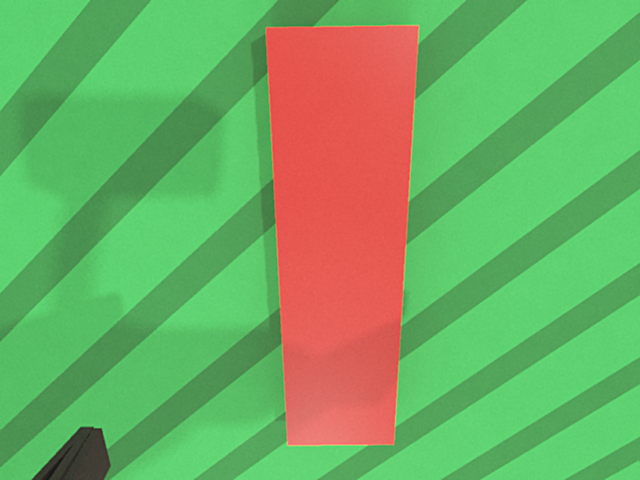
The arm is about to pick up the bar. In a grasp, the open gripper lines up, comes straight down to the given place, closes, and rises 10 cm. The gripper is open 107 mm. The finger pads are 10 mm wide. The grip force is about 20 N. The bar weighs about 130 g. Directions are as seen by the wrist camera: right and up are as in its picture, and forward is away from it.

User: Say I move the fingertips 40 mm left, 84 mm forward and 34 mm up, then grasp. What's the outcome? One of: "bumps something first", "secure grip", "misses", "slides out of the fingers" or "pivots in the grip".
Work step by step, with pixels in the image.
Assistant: Open fingertips: [101, 259] and [384, 257]
Their height above the table: 9 mm
Way in: a finger hits the bar at [392, 257].
Answer: bumps something first

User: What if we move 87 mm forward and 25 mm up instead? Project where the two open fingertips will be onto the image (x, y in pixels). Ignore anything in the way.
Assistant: [209, 281] and [488, 278]

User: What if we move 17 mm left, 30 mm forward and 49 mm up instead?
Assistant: [96, 211] and [502, 207]

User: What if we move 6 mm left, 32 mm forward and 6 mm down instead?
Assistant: [139, 414] and [539, 411]

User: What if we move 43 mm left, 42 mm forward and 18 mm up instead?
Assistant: [24, 319] and [395, 316]
